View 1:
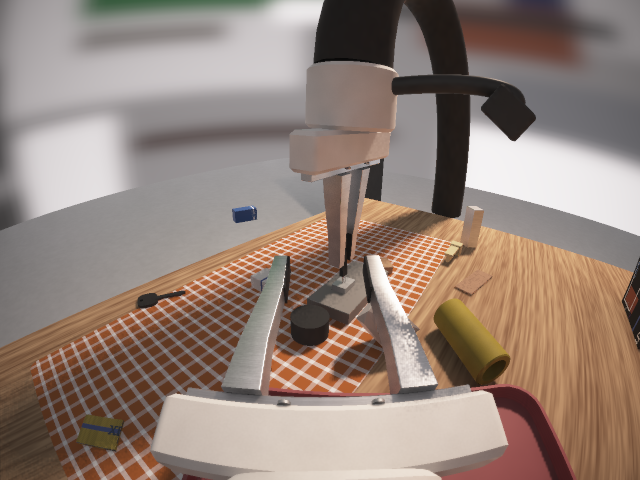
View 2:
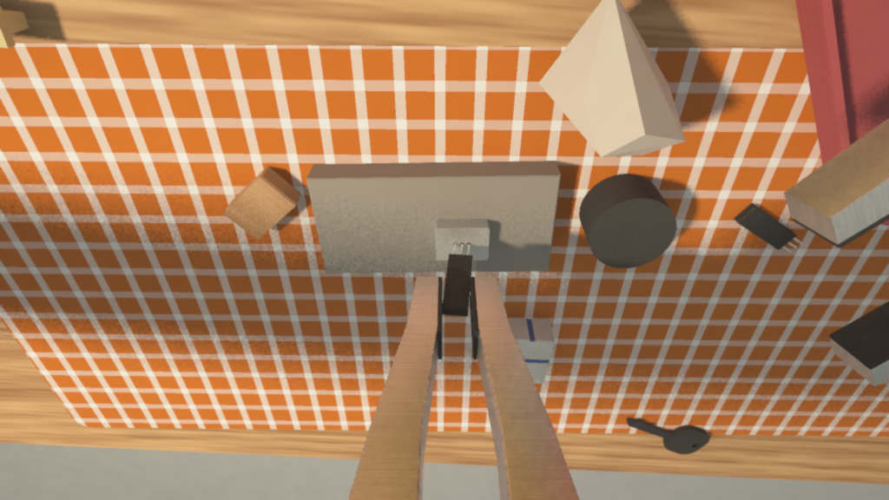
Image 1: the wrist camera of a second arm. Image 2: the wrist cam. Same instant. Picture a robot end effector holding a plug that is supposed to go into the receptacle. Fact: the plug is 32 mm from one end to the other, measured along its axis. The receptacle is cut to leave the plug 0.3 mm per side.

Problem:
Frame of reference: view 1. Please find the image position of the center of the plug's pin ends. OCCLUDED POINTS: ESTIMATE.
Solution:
(343, 281)

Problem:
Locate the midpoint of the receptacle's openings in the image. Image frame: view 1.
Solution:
(343, 282)

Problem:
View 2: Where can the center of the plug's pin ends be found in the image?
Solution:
(462, 244)

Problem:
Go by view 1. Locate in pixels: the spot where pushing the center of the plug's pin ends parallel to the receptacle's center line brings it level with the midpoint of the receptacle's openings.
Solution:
(343, 282)

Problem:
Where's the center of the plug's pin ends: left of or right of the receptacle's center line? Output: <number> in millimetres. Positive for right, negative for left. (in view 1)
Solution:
0.2

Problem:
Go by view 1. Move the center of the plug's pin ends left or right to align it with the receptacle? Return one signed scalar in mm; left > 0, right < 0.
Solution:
0.2

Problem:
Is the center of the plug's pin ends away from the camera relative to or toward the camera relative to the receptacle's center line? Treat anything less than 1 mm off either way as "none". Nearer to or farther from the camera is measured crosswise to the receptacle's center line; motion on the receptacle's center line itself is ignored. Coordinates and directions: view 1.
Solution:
none

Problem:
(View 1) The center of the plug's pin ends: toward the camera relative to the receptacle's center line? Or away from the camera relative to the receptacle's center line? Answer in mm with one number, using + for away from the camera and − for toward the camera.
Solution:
-0.1

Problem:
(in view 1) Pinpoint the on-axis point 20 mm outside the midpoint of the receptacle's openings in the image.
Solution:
(344, 263)

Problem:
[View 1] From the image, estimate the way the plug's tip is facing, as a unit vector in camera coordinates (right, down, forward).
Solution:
[0.06, 0.97, 0.24]

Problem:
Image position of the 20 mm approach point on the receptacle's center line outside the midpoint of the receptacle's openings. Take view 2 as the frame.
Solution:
(463, 278)

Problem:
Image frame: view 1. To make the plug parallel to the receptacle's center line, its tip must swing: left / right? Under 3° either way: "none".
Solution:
Left

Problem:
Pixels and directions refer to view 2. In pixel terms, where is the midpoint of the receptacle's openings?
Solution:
(462, 244)

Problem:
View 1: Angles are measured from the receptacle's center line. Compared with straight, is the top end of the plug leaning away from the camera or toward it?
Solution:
Away

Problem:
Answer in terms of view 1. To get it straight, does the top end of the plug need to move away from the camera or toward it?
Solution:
Toward

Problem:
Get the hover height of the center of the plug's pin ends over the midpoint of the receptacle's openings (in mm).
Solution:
0.5 mm

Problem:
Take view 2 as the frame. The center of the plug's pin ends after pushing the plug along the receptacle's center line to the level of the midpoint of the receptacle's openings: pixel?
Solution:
(462, 244)

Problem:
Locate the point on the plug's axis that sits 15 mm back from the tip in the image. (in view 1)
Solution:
(343, 266)

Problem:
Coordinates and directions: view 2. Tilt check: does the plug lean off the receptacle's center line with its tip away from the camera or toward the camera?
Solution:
Toward

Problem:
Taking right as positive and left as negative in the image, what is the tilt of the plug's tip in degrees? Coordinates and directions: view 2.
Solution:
6°

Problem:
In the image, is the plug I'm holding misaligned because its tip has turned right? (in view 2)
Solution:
Yes
